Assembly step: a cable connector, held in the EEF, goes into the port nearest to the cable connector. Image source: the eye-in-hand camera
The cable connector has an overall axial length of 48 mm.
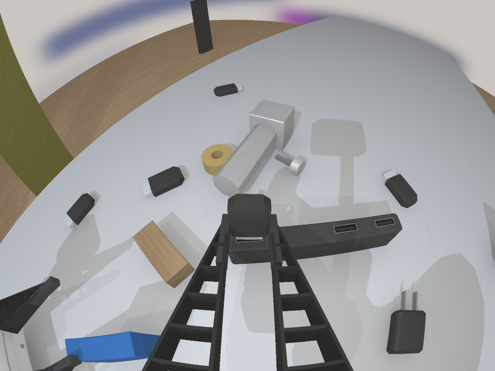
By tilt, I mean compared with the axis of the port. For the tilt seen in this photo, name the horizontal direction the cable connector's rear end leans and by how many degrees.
Right, 3.1°
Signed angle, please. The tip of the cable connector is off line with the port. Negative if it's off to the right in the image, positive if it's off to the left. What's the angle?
3.1°
